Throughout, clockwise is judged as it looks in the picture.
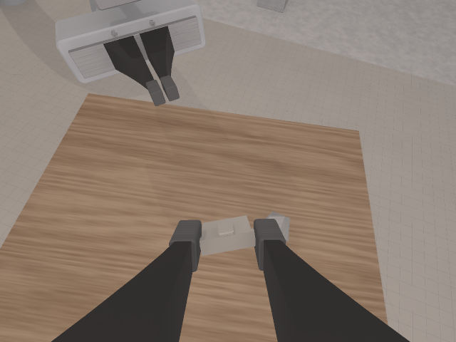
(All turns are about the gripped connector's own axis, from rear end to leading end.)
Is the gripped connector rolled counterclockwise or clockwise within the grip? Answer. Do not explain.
counterclockwise
